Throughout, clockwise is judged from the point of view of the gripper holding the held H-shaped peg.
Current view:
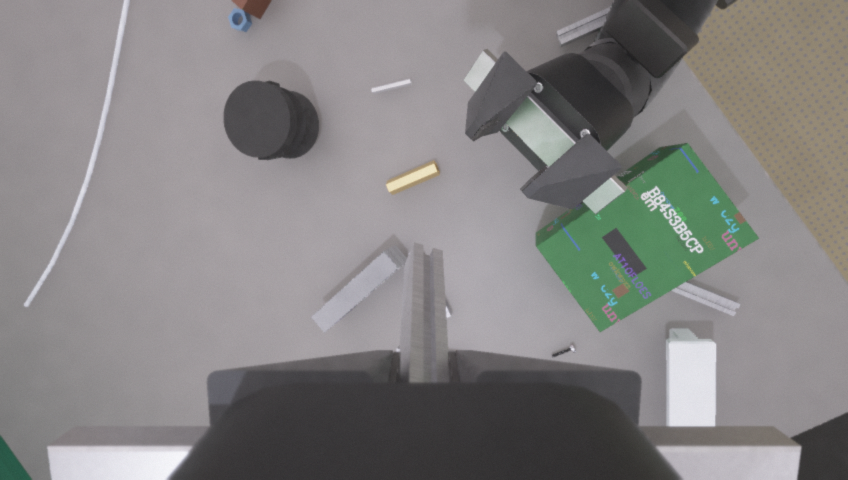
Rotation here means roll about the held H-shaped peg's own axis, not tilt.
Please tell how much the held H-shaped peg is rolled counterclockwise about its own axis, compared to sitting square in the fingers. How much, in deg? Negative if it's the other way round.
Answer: -19.4
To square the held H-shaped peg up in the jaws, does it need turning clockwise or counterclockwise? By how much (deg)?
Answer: counterclockwise, 19.4°
